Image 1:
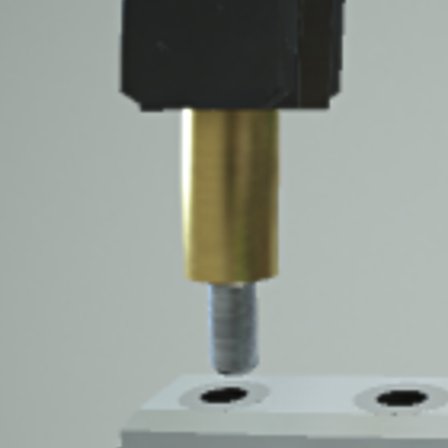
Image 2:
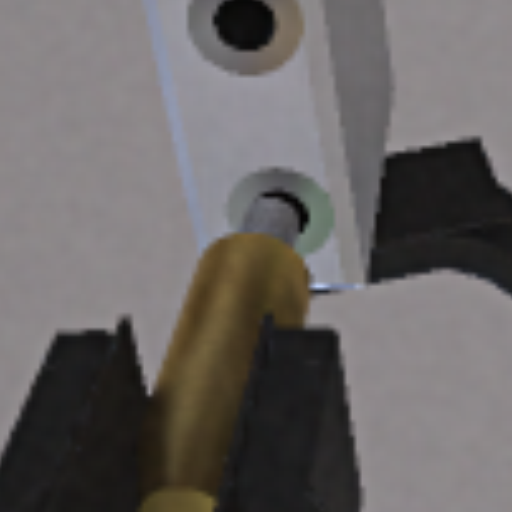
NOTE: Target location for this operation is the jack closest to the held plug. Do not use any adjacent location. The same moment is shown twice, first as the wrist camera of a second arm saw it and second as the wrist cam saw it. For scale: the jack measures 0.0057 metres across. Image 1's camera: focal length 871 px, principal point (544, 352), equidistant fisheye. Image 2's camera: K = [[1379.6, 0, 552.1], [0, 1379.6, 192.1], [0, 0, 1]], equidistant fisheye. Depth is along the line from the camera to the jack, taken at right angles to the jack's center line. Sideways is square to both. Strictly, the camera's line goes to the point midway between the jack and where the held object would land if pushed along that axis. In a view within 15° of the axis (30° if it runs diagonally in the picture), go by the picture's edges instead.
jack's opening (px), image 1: (224, 395)
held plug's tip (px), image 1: (234, 371)
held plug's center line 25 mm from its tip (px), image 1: (231, 145)
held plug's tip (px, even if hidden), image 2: (272, 217)
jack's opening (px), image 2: (280, 214)
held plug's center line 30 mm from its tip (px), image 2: (214, 420)
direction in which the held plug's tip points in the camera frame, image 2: [-0.02, -0.51, 0.86]
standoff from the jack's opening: 0.3 cm
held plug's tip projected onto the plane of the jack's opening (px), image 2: (277, 200)
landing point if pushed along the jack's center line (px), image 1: (237, 395)
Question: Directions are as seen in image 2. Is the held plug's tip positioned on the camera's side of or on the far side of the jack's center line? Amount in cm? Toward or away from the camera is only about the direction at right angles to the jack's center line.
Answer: camera's side, 0.2 cm
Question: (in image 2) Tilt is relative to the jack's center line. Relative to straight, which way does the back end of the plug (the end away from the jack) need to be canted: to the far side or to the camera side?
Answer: Far side
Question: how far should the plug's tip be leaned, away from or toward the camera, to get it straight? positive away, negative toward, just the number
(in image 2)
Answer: -2.6°
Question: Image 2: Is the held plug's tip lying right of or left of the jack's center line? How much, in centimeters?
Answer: left, 0.1 cm
